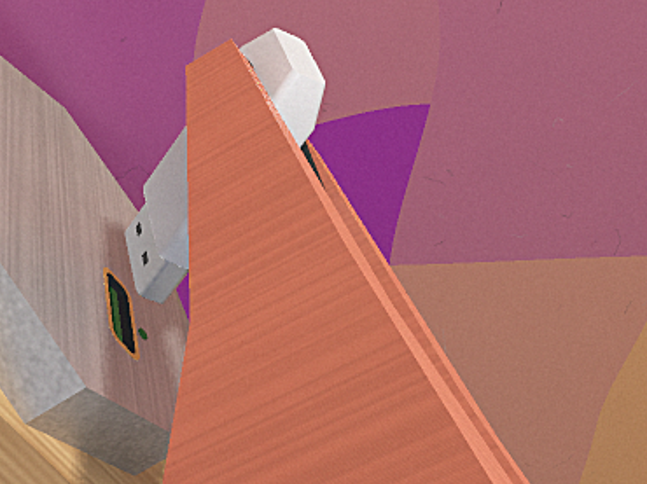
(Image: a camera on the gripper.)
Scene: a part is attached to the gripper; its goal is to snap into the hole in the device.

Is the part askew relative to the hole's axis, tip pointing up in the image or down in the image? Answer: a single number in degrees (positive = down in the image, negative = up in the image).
18
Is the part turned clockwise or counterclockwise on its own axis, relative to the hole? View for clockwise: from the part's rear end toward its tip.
counterclockwise
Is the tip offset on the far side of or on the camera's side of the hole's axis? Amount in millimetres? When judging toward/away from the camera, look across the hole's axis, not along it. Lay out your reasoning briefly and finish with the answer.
Tip at [144, 266], hole at [120, 312]
Gap along the axis ≈ 6.4 mm
Pushed straight in, it lands at [112, 286]
Its miss has a component of 6.0 px away from the camera
Scale that way ≈ 1.99 px/mm
Offset = 6.0 / 1.99 = 3.0 mm
So: far side, 3.0 mm
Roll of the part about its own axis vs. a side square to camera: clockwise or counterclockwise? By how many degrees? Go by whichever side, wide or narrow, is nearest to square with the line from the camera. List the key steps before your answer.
Across its tip, its midline runs from [129, 261] to [158, 272]
Square to the camera, that would run from [130, 256] to [158, 277]
So it's rolled about 31° counterclockwise
So: counterclockwise, 31 degrees
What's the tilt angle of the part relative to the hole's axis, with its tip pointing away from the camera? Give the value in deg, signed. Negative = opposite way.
17
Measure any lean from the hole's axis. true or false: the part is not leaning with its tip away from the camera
false
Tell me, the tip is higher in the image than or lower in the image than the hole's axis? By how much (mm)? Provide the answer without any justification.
higher, 4.1 mm
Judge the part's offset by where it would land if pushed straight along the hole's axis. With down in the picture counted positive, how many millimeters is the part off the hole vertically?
-4.1 mm
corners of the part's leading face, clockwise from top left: [122, 229], [151, 240], [166, 307], [136, 295]
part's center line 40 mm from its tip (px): [281, 79]
